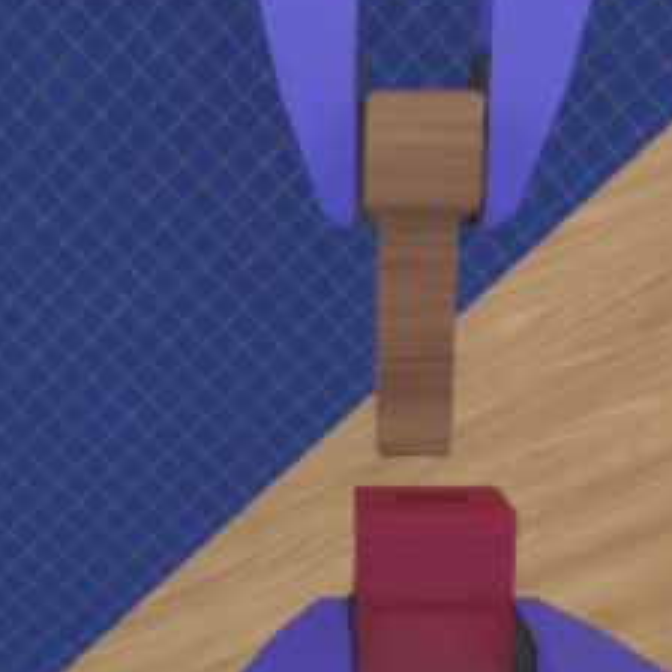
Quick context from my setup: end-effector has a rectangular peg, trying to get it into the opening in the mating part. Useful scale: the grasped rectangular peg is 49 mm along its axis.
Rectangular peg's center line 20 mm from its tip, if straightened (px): [415, 314]
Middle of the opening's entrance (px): [430, 498]
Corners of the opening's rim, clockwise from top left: [393, 493], [464, 493], [470, 503], [395, 503]
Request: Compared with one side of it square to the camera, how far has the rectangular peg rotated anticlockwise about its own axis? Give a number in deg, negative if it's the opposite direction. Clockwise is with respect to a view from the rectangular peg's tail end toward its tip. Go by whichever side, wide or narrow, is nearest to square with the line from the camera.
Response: +5
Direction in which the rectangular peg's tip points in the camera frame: [0.00, 0.97, 0.23]
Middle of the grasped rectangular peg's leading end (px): [412, 453]
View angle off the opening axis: 77°
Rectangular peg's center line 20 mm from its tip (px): [415, 314]
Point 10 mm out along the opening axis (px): [432, 432]
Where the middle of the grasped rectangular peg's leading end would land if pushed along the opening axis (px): [411, 502]
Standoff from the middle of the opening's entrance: 7.3 mm
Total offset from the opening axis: 3.9 mm
